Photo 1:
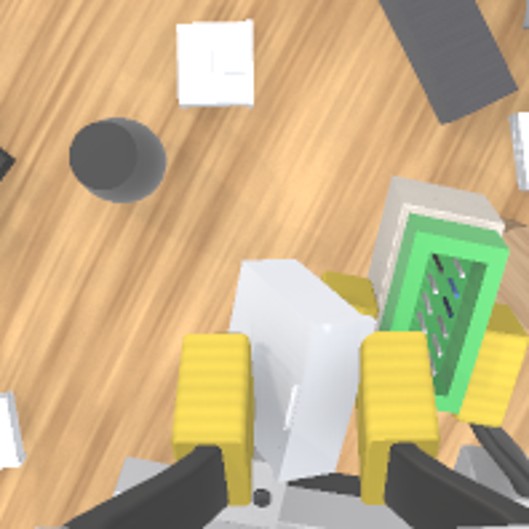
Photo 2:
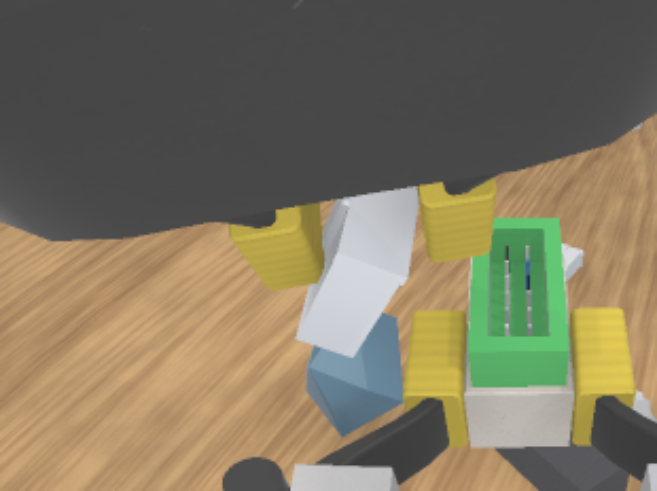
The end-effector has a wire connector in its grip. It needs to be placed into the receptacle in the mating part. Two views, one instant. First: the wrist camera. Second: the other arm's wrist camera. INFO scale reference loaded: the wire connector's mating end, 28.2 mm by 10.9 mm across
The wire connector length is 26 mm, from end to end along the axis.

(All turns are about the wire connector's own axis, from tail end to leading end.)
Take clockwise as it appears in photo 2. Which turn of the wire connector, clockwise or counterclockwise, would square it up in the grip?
counterclockwise
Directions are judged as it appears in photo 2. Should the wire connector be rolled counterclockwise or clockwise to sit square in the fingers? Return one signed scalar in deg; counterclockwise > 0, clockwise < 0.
+14.3
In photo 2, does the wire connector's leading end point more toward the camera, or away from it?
away
